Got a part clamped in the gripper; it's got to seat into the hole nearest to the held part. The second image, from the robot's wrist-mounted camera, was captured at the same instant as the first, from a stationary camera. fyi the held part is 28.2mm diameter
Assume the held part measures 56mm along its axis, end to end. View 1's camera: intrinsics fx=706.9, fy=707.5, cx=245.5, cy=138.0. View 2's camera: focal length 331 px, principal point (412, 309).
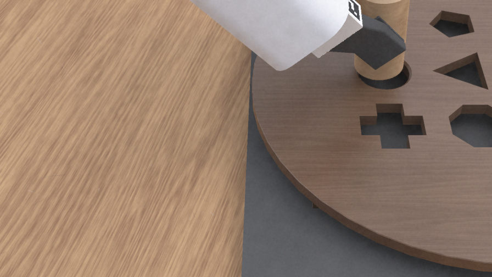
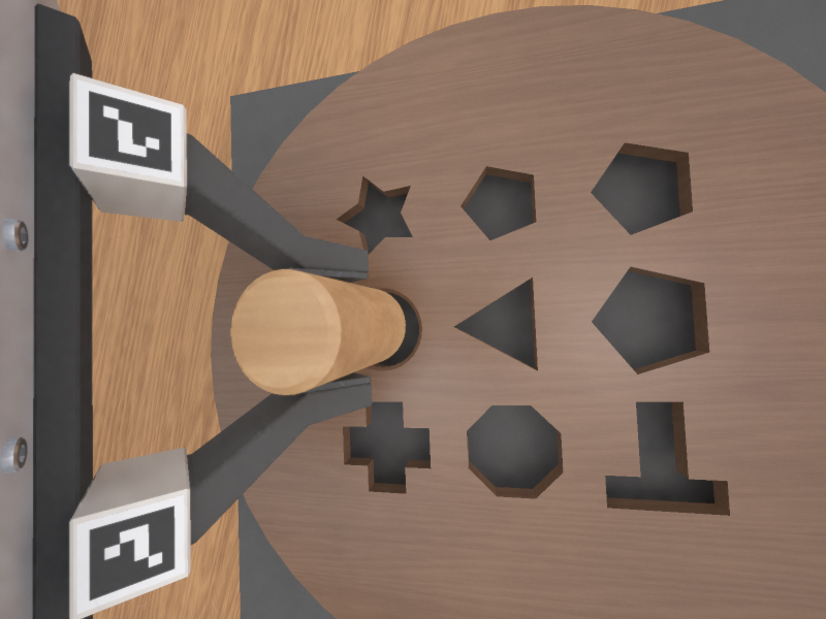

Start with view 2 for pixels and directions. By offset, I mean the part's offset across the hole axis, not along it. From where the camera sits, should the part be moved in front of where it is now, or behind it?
in front

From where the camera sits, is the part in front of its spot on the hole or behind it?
behind

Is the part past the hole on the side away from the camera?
Yes

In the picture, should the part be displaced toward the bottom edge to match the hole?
Yes

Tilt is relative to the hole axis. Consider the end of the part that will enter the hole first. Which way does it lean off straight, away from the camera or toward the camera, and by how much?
Toward the camera, 2.9°
